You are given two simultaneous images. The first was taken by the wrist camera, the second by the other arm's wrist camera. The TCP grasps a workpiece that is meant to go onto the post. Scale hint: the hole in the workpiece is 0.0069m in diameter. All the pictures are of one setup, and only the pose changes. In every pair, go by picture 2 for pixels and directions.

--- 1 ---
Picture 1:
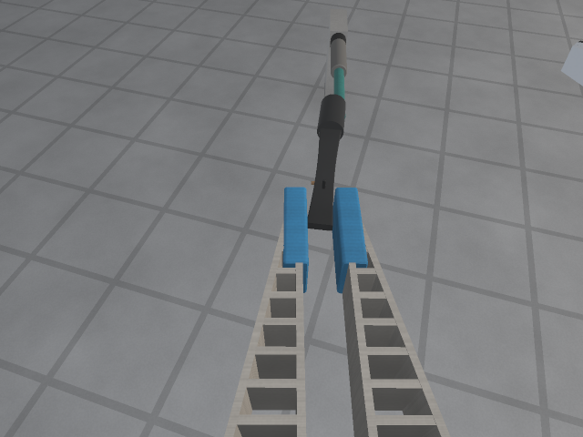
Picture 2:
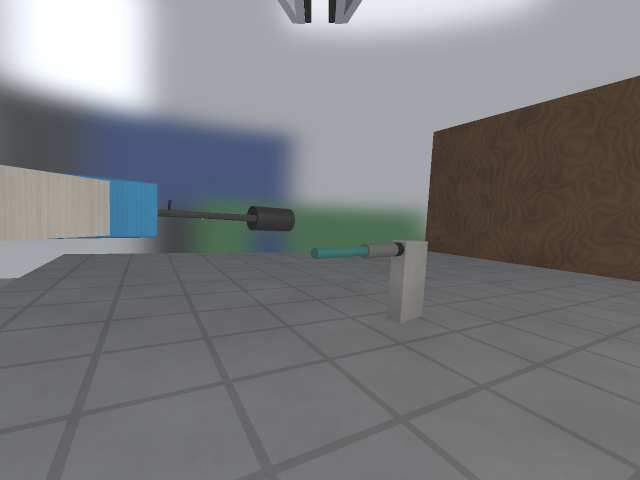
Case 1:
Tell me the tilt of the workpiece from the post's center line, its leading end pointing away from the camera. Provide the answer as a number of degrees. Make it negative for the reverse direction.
-4
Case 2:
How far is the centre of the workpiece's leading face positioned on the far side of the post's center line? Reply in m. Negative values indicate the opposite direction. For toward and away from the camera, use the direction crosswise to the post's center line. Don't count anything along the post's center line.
+0.0037

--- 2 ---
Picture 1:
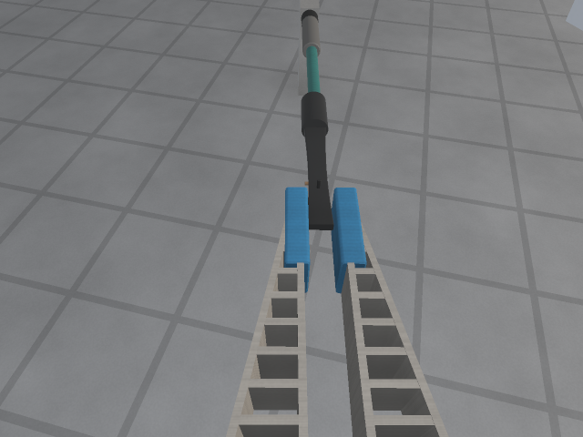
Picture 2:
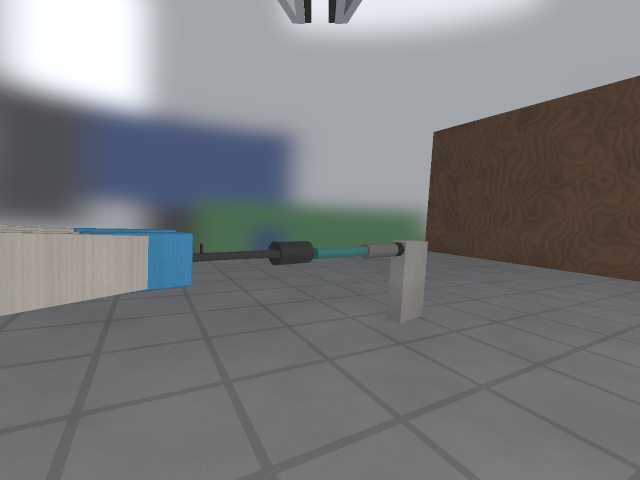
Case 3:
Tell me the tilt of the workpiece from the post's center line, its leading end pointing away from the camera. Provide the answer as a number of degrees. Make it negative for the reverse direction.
0
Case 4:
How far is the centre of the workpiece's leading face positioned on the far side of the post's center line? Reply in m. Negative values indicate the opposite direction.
+0.0006

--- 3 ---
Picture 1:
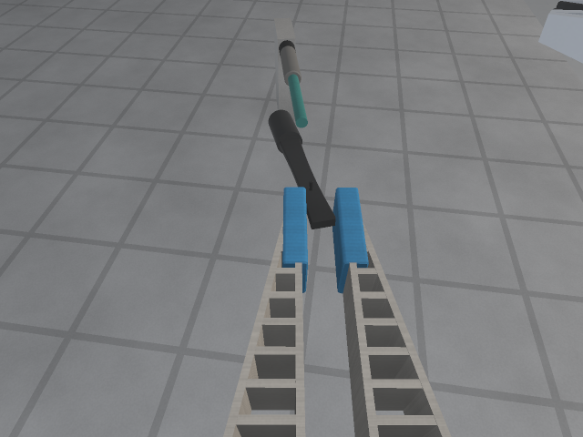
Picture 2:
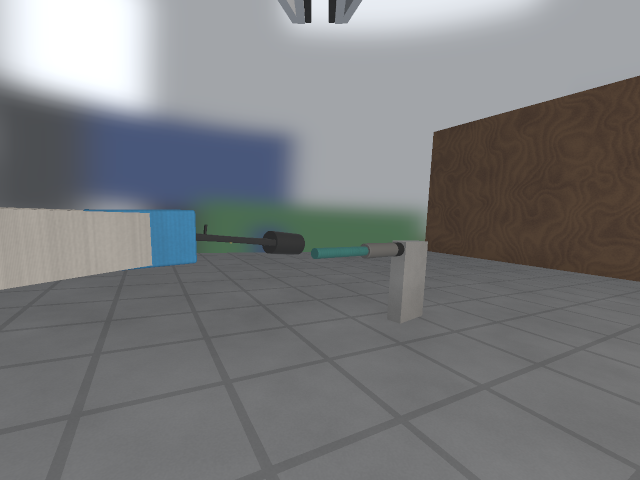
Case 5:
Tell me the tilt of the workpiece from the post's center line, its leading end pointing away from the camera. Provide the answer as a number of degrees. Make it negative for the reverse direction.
+8
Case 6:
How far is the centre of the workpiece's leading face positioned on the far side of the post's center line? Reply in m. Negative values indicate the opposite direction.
+0.0110
